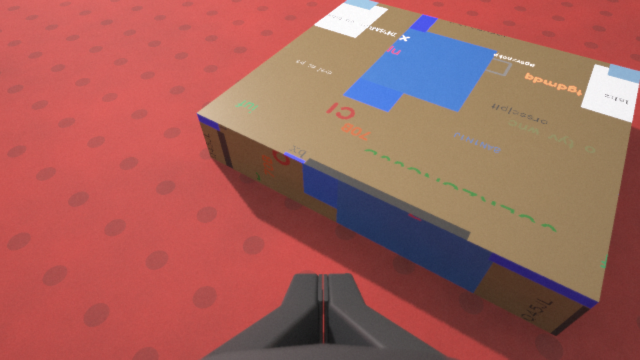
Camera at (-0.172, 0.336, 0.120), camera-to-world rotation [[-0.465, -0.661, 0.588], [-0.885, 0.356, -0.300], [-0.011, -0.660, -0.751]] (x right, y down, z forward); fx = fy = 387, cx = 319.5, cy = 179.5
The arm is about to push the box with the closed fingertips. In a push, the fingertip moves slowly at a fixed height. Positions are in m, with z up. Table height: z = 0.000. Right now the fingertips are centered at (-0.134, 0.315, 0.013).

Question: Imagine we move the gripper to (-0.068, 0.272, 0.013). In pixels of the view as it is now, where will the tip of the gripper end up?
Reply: (342, 128)

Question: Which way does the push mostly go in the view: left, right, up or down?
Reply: up

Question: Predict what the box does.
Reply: It slides, and turns clockwise by about 20° (seen from above).

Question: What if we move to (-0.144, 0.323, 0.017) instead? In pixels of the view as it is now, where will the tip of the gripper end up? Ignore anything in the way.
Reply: (316, 356)

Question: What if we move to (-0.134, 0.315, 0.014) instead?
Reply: (324, 312)
